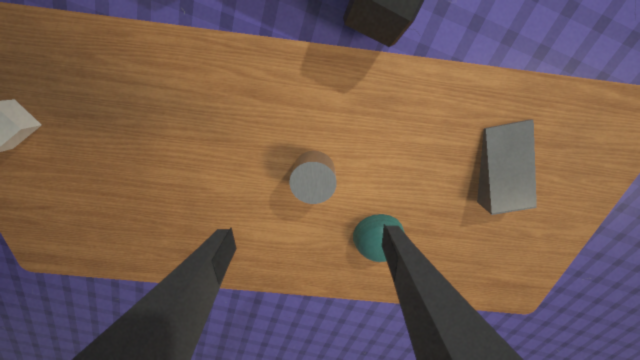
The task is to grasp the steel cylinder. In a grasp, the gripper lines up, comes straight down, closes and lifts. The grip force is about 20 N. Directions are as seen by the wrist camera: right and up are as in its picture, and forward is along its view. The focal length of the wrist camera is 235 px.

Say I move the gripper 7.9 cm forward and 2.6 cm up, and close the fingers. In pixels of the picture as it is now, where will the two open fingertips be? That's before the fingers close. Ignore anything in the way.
(267, 186) and (358, 184)

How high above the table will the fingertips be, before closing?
3.6 cm

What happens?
The fingers miss it, and close on air.
